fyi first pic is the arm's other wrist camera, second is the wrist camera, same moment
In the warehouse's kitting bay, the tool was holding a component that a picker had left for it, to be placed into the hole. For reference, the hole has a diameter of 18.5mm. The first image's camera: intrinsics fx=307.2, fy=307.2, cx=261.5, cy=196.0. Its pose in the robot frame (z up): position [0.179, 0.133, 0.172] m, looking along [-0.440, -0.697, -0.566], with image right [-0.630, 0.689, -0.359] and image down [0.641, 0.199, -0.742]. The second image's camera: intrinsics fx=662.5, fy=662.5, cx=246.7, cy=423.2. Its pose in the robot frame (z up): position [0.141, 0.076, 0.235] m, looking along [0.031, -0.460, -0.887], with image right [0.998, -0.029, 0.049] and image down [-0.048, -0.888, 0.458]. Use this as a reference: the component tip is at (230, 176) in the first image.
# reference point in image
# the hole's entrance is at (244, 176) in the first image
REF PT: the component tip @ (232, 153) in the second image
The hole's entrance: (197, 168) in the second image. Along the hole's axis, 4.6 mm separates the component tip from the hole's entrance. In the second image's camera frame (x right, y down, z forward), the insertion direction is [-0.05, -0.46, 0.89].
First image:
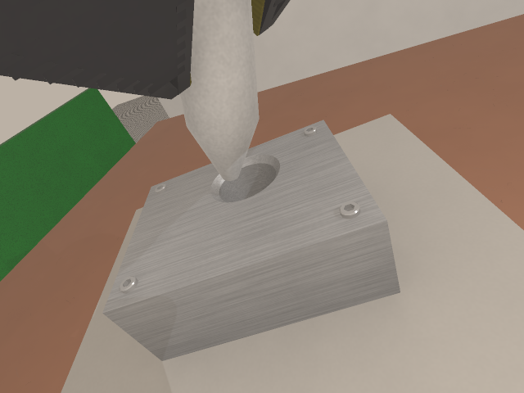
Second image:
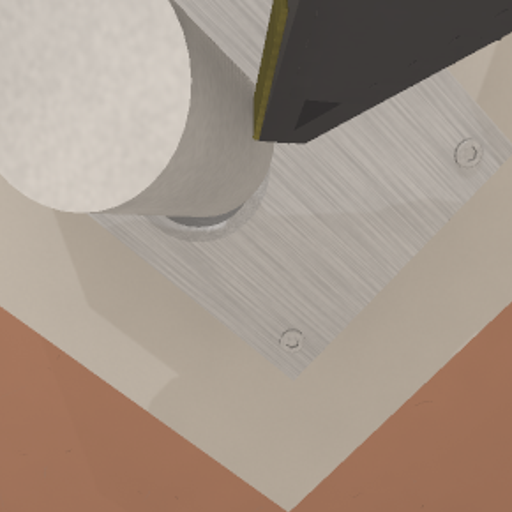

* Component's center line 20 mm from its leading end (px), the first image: (220, 104)
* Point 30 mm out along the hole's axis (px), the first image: (195, 80)
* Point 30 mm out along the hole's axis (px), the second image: (192, 198)
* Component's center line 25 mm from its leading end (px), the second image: (181, 131)
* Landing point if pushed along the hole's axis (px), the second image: (231, 150)
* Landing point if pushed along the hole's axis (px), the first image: (237, 189)

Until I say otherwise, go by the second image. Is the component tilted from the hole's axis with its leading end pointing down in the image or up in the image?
Down

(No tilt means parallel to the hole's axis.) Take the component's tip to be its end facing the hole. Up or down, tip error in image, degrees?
Down 10°

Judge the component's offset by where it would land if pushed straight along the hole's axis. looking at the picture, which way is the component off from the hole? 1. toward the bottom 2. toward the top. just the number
2

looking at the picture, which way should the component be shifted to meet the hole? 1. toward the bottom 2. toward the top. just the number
1

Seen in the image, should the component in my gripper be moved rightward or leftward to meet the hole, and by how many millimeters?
Leftward, 5.2 mm

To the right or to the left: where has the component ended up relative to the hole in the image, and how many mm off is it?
To the right, 5.2 mm

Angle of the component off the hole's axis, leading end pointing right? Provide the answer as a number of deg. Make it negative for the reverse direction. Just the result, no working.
+15

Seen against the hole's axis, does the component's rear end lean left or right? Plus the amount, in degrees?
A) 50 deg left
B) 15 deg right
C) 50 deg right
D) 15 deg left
D

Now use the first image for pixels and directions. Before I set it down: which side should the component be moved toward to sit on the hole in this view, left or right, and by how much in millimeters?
Right, 3.5 millimeters

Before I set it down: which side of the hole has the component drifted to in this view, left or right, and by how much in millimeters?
Left, 3.5 millimeters
